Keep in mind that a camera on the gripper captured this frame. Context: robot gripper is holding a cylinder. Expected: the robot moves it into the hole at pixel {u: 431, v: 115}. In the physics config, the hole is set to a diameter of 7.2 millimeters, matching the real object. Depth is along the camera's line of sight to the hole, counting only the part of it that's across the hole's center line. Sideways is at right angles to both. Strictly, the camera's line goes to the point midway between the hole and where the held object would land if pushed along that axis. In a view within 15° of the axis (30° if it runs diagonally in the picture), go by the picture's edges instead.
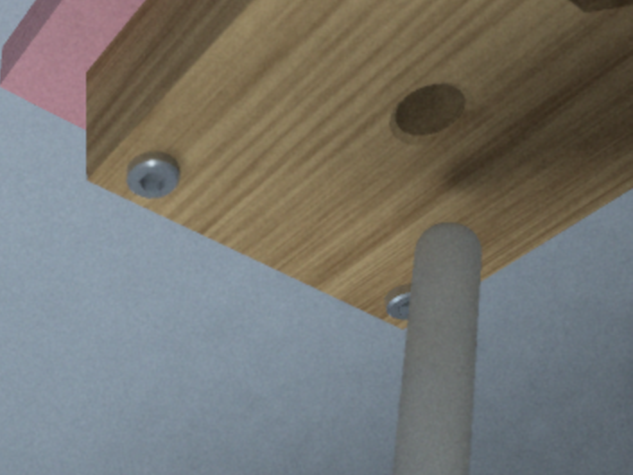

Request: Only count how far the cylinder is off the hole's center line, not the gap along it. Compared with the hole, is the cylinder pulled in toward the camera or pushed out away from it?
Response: Pushed out
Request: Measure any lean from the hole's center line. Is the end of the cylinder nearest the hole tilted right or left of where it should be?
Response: right
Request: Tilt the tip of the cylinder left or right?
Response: Left
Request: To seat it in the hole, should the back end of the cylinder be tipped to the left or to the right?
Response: right
